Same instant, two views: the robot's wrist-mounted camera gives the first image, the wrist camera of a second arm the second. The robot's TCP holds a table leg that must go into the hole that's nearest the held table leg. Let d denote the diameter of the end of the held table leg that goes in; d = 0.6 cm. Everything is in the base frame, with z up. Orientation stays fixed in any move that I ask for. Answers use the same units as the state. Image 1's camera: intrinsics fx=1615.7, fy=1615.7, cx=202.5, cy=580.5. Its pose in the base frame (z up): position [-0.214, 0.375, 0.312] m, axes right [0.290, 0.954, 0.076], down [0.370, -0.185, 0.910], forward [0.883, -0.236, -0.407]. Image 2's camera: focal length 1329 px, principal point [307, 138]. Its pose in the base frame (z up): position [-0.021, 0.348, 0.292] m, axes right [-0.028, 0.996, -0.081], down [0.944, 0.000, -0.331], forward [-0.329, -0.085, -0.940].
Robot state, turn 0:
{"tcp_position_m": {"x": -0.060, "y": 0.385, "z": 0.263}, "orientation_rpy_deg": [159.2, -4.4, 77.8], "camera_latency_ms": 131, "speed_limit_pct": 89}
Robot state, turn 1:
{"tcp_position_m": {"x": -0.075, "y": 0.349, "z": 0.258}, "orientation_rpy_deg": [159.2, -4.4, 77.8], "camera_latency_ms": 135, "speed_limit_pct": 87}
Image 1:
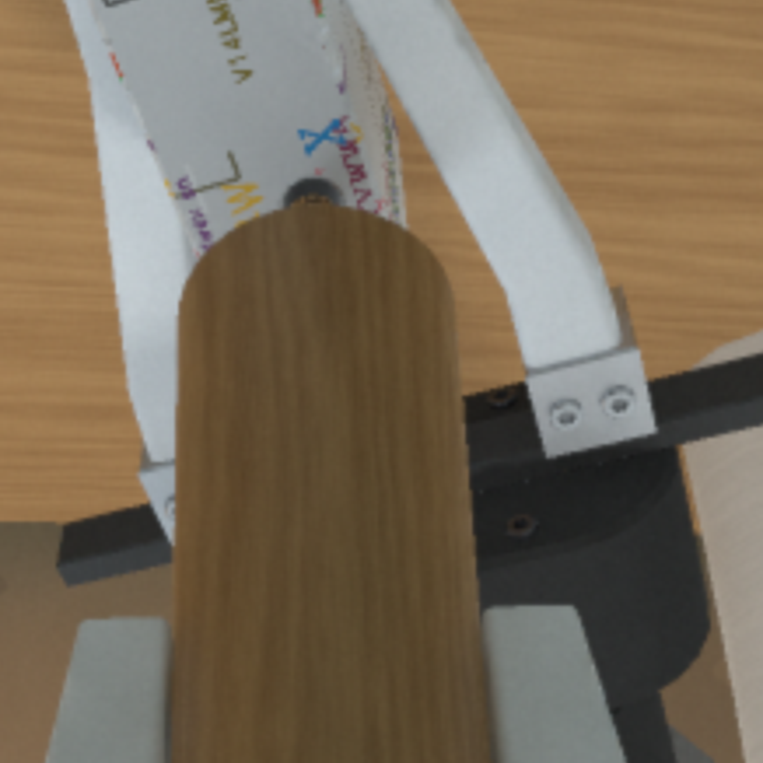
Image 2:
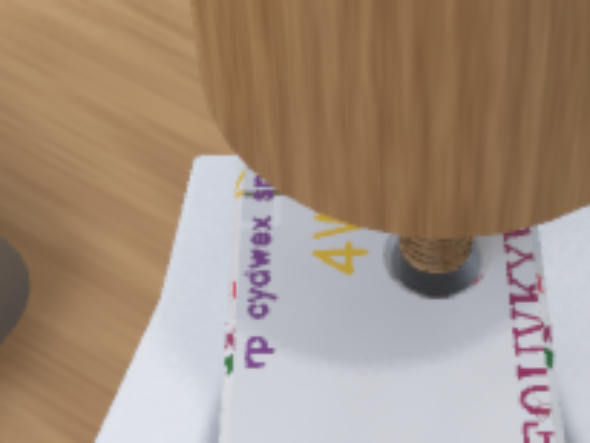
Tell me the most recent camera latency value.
135 ms
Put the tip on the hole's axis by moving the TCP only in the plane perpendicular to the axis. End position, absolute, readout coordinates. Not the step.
{"x": -0.075, "y": 0.349, "z": 0.258}
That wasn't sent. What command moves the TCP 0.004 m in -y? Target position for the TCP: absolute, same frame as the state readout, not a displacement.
{"x": -0.075, "y": 0.345, "z": 0.258}
